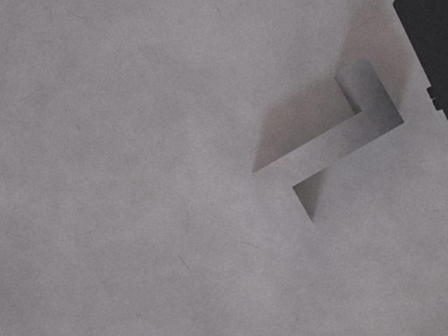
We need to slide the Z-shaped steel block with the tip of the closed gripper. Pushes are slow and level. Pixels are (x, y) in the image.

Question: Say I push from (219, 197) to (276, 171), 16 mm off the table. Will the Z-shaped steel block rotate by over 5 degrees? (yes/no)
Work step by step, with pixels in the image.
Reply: In the image, it goes mostly right.
The center of mass is at (325, 149).
The push's line passes through the center of mass.
Pushing right, through the center of mass, slides it with almost no turn.
Answer: no
